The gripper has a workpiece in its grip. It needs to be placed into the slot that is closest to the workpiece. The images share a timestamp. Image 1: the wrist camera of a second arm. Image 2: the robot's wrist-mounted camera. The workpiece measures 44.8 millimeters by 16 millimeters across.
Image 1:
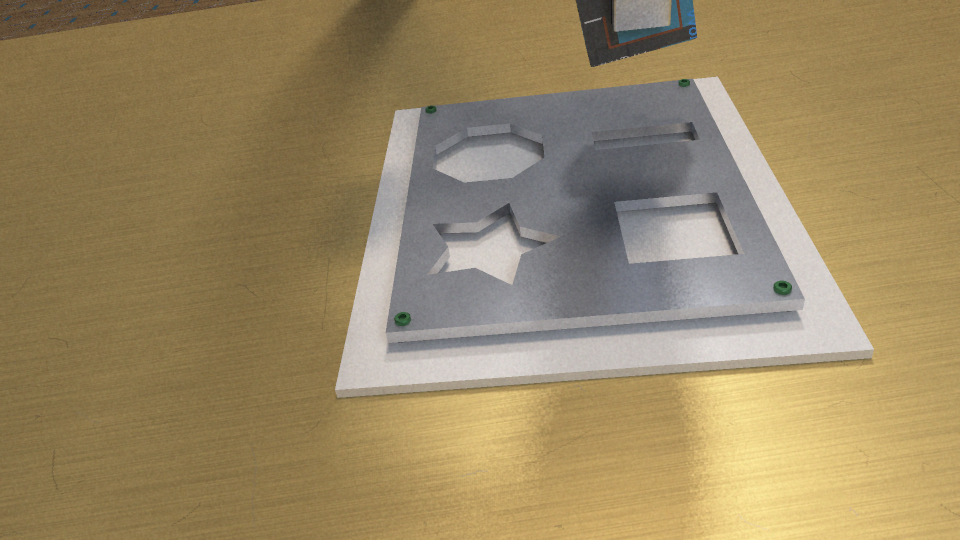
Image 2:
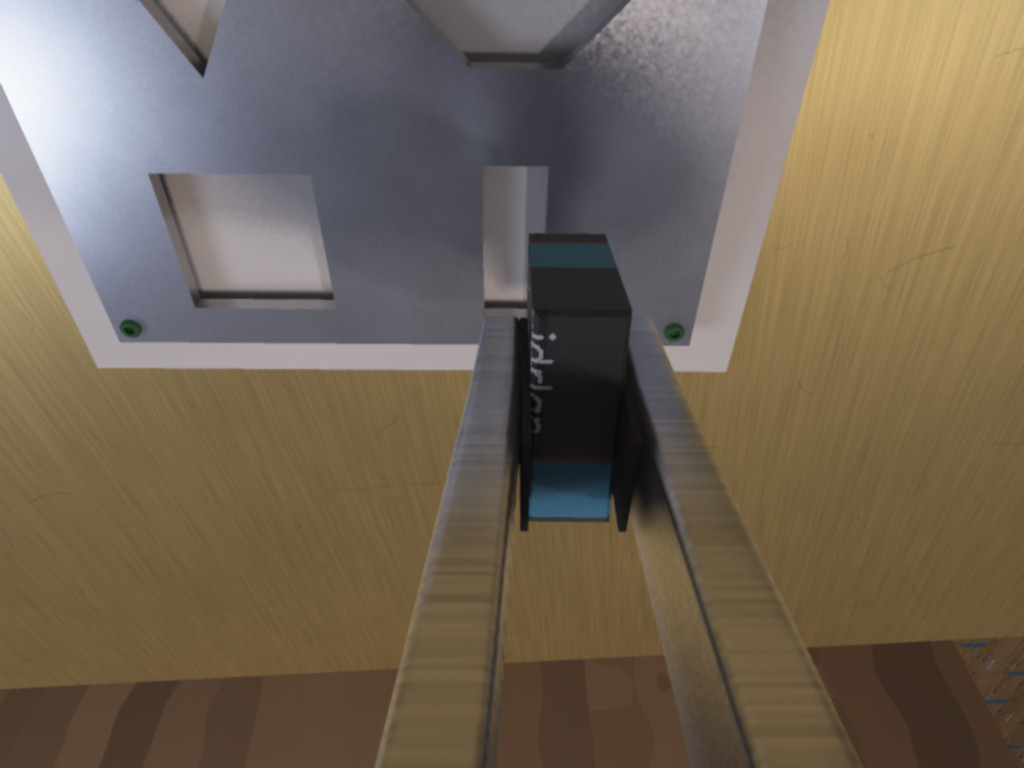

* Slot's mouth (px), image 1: (644,135)
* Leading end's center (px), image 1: (640,46)
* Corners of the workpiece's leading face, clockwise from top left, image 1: (589,53), (687,26), (694,39), (592,67)
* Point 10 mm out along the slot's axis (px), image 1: (644,115)
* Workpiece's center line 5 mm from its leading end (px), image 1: (638,35)
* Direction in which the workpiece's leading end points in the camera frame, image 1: [0.29, 0.75, 0.60]
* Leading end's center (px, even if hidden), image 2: (561,328)
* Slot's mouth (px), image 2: (513,248)
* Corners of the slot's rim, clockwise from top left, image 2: (481,165), (548,166), (541,318), (484,317)
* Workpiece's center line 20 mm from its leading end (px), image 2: (567,372)
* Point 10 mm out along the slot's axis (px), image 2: (514,267)
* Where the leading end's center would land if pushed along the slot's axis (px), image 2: (553,246)
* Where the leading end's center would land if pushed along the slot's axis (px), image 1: (639,124)
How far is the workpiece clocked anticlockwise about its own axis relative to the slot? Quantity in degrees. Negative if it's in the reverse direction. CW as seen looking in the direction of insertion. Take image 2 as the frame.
0
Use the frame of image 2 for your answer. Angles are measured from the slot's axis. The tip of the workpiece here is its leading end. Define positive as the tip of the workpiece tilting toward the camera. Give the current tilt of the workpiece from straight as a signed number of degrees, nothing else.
-10
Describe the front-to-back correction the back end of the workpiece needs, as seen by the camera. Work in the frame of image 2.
Leaning away from the camera
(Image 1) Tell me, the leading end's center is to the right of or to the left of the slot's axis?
Left
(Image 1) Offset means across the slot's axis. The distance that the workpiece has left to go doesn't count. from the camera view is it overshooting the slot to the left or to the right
to the left
